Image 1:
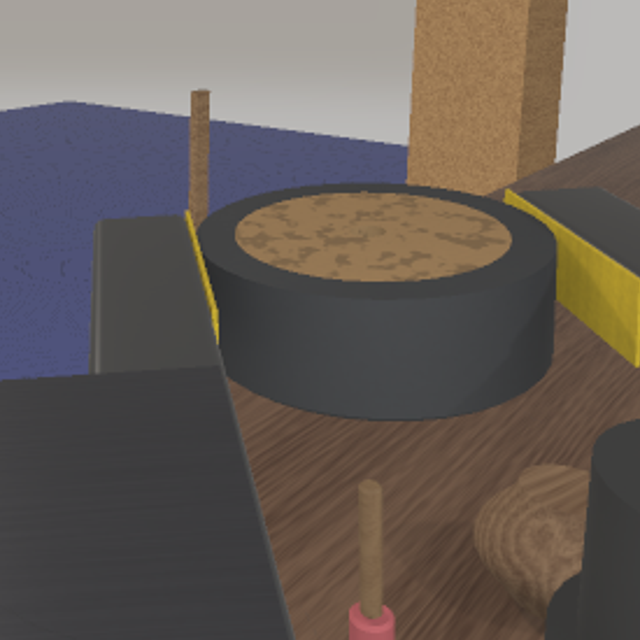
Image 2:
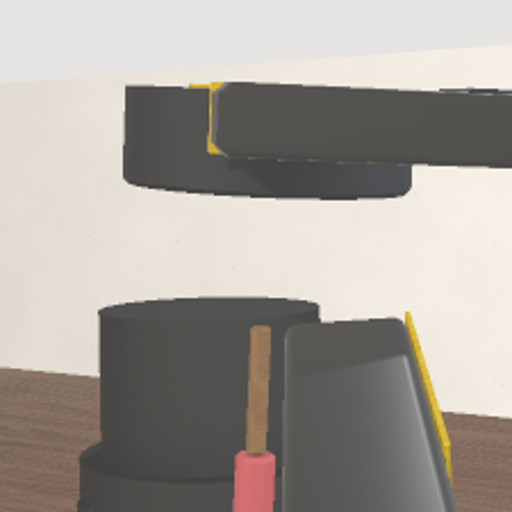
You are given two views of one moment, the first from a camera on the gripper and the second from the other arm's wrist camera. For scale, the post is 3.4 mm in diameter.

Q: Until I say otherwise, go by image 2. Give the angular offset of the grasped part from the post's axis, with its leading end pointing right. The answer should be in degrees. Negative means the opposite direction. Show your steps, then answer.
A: Leading end at (267, 187)
10 mm back along its center line: (269, 125)
If it were straight, that would be at (269, 125)
The difference has a component of 0.0 px left
At about 6.2 px/mm, that's 0.0 / 6.2 = 0.0 mm
Its back end leans asin(0.0 / 10) = 0° that way
Answer: 0
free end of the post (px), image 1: (370, 484)
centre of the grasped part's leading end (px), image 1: (369, 337)
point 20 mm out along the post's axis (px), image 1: (369, 356)
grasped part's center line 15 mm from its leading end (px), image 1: (368, 234)
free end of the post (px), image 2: (261, 326)
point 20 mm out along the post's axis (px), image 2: (266, 204)
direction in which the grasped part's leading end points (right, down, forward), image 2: [-0.05, 1.00, 0.08]
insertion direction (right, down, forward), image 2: [-0.05, 1.00, 0.08]
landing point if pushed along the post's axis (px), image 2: (261, 326)
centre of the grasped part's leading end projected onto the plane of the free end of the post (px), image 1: (370, 484)
